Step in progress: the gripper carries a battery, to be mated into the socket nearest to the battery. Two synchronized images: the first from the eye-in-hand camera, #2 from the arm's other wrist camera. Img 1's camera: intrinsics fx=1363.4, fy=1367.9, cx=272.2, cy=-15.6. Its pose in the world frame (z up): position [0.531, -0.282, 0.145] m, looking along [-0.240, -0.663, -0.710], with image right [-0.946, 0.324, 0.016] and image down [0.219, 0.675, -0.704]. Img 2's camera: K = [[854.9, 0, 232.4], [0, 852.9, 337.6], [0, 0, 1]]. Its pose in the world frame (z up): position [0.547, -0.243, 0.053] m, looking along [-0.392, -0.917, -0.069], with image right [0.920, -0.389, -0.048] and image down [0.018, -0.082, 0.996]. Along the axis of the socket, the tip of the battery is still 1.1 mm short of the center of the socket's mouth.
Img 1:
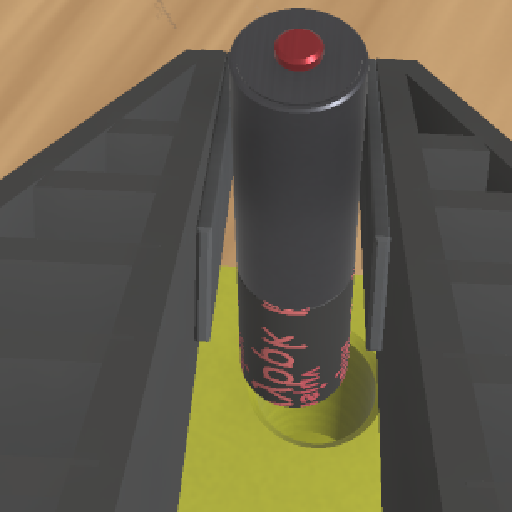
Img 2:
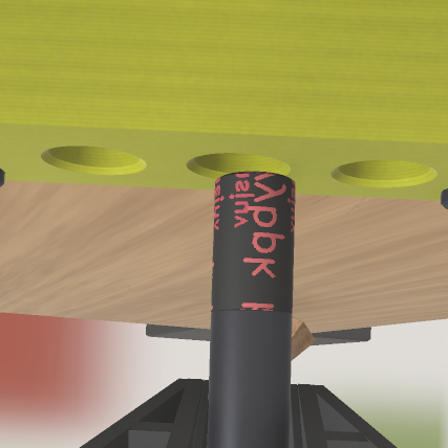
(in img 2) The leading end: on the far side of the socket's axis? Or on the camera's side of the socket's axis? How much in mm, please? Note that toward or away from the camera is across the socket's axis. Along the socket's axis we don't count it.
far side, 1.6 mm
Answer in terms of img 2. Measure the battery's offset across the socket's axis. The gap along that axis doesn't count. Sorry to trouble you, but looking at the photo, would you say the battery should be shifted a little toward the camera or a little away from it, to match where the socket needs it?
toward
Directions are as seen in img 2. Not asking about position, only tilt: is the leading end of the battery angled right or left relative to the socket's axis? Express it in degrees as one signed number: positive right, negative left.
-1
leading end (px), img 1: (294, 359)
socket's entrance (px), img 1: (315, 382)
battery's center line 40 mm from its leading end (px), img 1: (298, 90)
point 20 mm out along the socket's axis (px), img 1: (324, 266)
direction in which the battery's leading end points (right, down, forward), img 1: [0.00, 0.71, 0.71]
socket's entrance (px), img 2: (238, 168)
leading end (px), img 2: (255, 180)
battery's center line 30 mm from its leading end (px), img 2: (249, 411)
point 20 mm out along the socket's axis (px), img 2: (231, 322)
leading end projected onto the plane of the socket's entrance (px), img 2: (255, 172)
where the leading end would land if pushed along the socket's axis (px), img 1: (293, 365)
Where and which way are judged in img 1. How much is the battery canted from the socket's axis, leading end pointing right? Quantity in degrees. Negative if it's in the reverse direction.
1
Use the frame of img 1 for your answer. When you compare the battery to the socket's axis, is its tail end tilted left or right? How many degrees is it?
left, 1°
